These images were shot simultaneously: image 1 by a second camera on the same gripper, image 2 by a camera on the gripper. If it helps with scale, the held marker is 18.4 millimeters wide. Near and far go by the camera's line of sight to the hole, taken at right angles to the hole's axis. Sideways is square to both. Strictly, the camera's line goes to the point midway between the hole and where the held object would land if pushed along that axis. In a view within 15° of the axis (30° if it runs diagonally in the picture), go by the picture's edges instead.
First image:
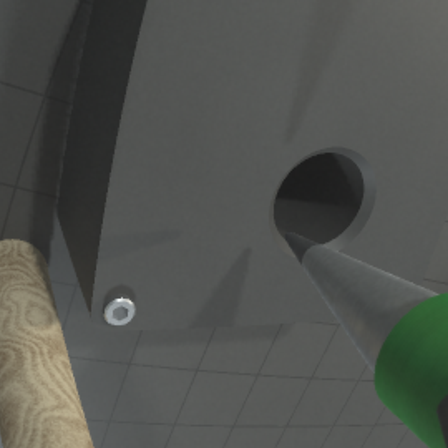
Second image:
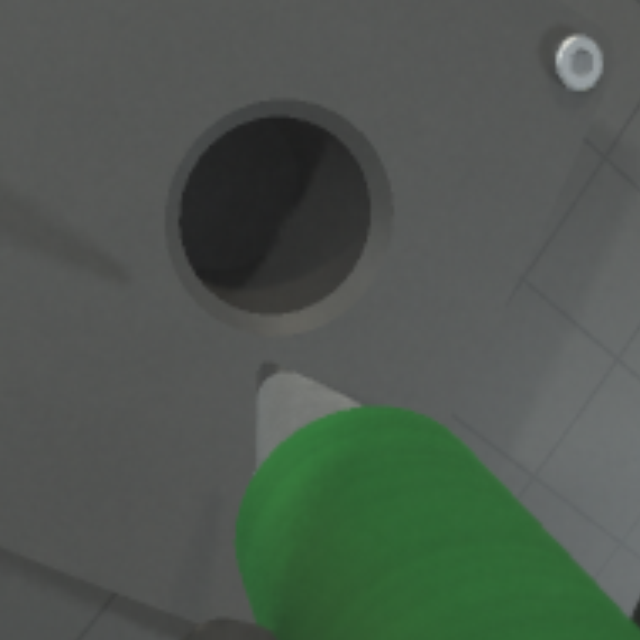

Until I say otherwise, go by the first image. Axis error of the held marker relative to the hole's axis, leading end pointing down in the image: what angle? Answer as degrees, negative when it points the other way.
3

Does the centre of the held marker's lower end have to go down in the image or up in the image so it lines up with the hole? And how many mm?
9.4 mm up

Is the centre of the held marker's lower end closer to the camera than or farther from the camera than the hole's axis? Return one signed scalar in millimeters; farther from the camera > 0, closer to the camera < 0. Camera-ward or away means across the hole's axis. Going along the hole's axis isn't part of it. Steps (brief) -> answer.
The first image: leading end at (288, 236), hole at (324, 205)
The second image: leading end at (267, 369), hole at (282, 219)
Let g be the gap along the axis, d the offset away from the first image's camera, and s the offset downward in the first image
s ≈ 9.4 mm
In the first image it looks -1.4 mm out along the axis: 0.65 g + 0.76 d - 0.04 s = -1.4
In the second image it looks 14.4 mm across the axis (down is positive): -0.85 d + 0.53 s = 14.4
Solving: g = 11.4 mm, d = -11.1 mm
Answer: -11.1

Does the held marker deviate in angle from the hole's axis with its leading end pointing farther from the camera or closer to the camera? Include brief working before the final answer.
If it were straight, the held marker would be seen about 40° from end-on
It's seen about 34° from end-on
Its tail end leans 40 - 34 = 6° closer to the camera, so its leading end points farther from the camera
Answer: Farther
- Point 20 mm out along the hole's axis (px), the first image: (377, 249)
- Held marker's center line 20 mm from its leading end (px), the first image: (342, 281)
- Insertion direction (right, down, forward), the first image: [-0.54, -0.42, 0.73]
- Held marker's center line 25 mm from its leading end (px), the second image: (314, 447)
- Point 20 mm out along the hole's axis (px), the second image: (341, 249)
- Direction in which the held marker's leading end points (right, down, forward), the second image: [0.00, -0.14, 0.99]
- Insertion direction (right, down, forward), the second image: [-0.11, -0.14, 0.98]
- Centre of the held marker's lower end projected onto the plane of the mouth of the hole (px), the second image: (239, 343)
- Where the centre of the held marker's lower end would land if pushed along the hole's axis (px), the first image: (263, 210)

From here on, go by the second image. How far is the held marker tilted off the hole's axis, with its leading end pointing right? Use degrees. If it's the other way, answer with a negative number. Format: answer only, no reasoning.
6

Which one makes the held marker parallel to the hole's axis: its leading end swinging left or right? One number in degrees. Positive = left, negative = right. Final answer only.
6
